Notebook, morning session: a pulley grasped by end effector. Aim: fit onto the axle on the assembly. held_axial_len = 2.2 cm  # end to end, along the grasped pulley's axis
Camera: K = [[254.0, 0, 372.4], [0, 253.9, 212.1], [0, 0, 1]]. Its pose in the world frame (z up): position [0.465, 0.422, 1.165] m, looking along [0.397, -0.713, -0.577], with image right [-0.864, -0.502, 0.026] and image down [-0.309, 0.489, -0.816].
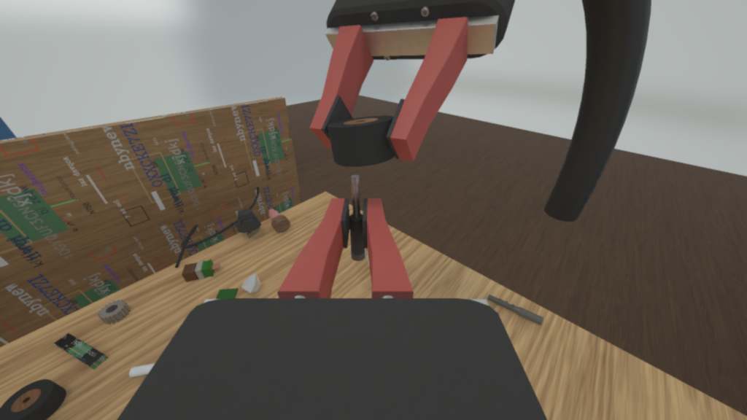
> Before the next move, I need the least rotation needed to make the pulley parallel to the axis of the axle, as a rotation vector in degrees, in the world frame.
[1, -7, -1]
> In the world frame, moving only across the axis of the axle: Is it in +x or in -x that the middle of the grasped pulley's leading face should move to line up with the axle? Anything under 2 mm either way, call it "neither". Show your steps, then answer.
Move right ≈ -6.8 mm, along [-0.84, -0.55, 0.02]
Move away from the camera ≈ -4.5 mm, along [0.54, -0.83, -0.10]
x: -6.8 × -0.84 + -4.5 × 0.54 = 3.3 mm
So: +x
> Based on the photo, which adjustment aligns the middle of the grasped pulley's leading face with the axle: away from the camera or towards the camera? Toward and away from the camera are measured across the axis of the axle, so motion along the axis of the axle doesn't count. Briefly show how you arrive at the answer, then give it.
Leading end at [365, 157], axle at [355, 176]
Gap along the axis ≈ 10.7 mm
Pushed straight on, it lands at [365, 173]
Its miss has a component of 2.6 px away from the camera
Scale that way ≈ 0.57 px/mm
Offset = 2.6 / 0.57 = 4.6 mm
So: towards
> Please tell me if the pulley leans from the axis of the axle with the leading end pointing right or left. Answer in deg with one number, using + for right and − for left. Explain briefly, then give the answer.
Leading end at [365, 157]
20 mm back along its center line: [361, 124]
If it were straight, that would be at [365, 124]
The difference has a component of 3.8 px left
At about 1.69 px/mm, that's 3.8 / 1.69 = 2.2 mm
Its rear end leans asin(2.2 / 20) = 6° that way, so its leading end points right
So: +6
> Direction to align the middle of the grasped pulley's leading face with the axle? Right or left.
left
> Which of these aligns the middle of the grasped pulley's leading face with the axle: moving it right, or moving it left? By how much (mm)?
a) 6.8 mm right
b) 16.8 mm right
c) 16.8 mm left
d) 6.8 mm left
d
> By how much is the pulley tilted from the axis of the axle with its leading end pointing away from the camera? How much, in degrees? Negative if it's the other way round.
-4
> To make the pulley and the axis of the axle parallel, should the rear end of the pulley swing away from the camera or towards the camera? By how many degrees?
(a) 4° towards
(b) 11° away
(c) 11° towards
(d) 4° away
a
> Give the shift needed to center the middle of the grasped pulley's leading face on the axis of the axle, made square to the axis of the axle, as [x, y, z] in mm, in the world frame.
[3.3, 7.5, 0.3]
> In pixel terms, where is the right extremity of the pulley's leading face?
[396, 153]
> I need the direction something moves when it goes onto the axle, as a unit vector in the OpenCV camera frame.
[0.00, 0.87, 0.50]
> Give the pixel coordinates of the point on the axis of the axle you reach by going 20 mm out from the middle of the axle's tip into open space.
[354, 144]
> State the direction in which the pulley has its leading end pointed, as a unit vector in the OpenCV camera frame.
[0.12, 0.89, 0.44]
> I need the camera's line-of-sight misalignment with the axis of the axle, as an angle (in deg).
68°
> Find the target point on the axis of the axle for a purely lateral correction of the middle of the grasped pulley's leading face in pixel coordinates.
[354, 159]
